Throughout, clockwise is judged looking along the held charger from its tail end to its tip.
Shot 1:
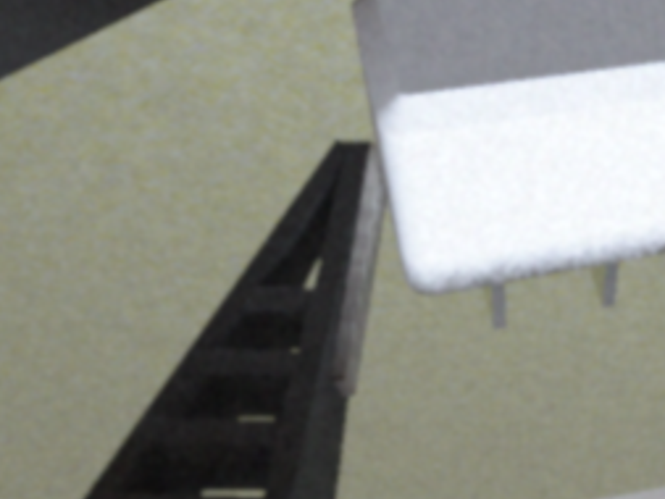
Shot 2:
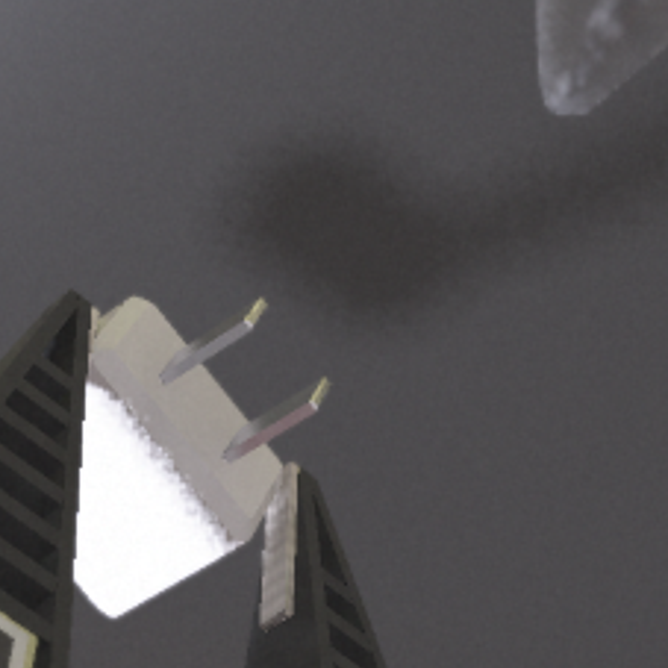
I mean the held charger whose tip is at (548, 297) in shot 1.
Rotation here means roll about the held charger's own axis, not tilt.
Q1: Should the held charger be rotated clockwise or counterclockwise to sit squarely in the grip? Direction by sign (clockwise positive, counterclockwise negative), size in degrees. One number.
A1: 17.7

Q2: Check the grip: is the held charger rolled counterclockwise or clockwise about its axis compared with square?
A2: counterclockwise
